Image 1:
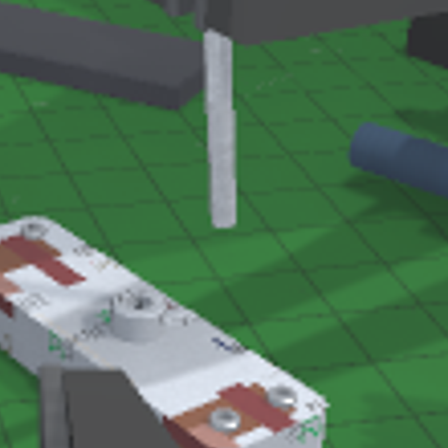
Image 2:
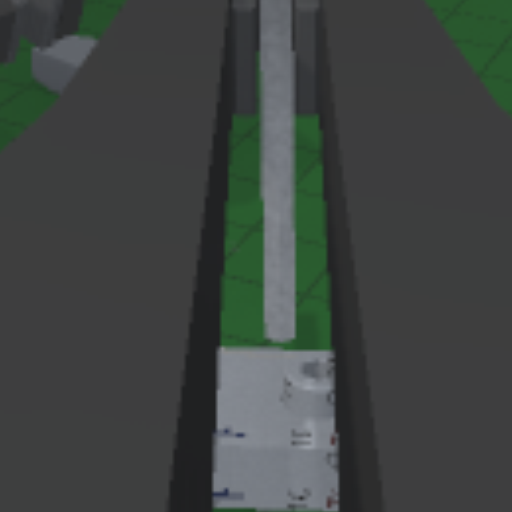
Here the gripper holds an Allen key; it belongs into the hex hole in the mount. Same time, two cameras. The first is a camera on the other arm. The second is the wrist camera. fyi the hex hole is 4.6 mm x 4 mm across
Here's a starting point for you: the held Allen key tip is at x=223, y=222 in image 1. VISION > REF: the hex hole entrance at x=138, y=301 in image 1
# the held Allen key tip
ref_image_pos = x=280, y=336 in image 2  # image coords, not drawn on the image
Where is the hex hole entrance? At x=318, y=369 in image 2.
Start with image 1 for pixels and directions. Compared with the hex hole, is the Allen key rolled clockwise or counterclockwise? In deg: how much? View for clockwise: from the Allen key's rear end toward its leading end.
Unclear from this view: somewhere between 16° clockwise and 20° counterclockwise. I'd look again from closer, or from another side.

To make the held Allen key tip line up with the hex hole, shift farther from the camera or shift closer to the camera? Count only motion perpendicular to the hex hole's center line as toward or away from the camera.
closer

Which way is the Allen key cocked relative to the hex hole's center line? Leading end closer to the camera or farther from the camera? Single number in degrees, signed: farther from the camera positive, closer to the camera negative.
8

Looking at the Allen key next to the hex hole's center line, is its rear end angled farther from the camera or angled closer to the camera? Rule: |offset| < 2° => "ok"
closer

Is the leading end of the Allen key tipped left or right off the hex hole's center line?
right

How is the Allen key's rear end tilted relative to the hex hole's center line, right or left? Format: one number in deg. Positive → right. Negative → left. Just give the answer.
-6
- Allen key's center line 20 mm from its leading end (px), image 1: x=219, y=106
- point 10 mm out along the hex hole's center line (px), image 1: x=141, y=242
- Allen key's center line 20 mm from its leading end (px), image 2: x=278, y=169
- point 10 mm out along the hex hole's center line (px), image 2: x=321, y=301
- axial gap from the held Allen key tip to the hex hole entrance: 12.2 mm
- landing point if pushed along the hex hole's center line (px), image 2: x=277, y=422
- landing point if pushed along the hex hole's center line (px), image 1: x=217, y=294
